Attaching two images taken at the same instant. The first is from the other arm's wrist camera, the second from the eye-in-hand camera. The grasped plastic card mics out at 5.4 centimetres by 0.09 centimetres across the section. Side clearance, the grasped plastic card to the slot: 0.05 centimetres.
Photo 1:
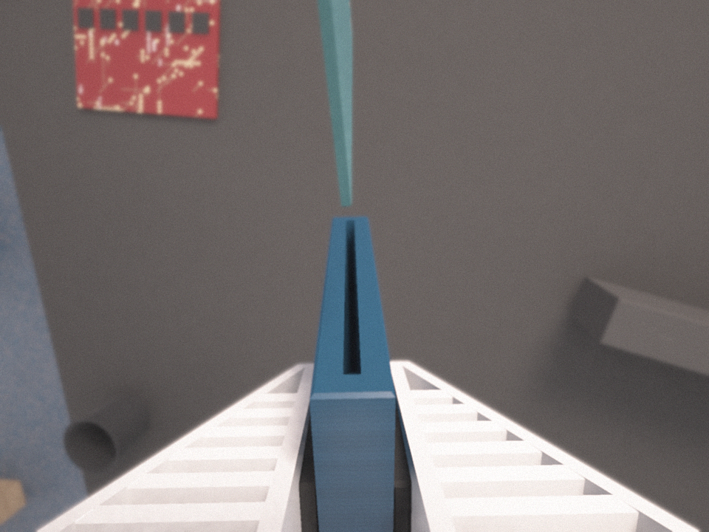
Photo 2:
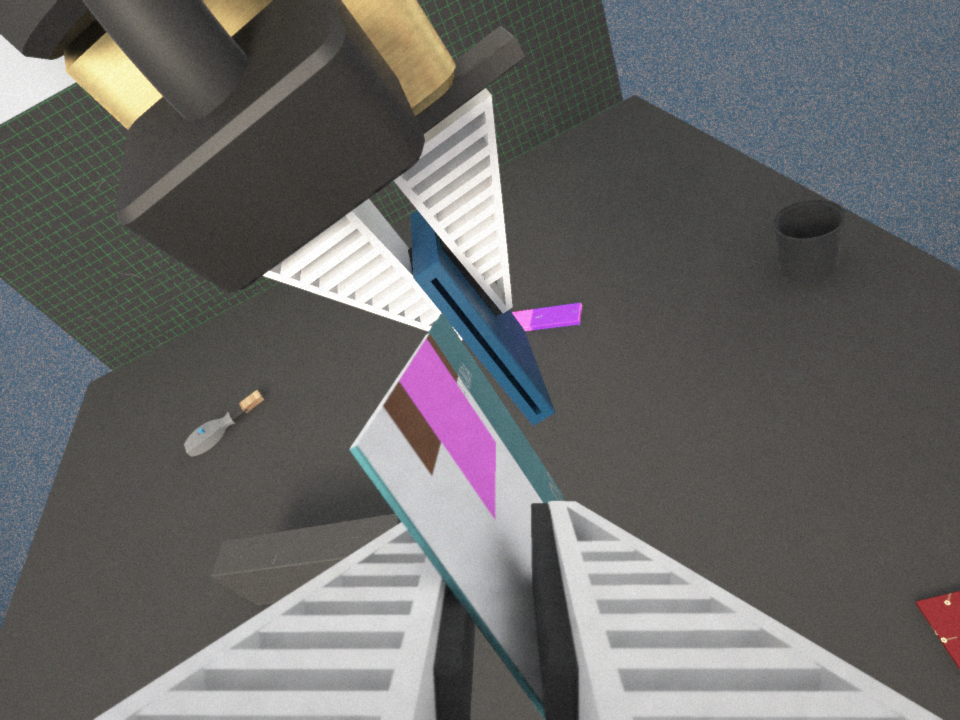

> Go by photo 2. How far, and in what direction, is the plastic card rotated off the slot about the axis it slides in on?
2 degrees clockwise
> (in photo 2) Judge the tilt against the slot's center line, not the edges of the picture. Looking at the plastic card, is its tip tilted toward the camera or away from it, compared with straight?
away
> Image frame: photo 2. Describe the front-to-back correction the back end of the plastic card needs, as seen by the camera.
Leaning away from the camera
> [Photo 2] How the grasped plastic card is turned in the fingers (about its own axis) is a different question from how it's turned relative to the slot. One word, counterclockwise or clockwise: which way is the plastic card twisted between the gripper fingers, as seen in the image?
counterclockwise
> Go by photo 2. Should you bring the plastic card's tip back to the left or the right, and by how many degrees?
The left, 4°
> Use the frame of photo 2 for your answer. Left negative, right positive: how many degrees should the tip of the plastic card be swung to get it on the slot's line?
-4°
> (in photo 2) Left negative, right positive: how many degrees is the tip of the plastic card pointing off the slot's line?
4°
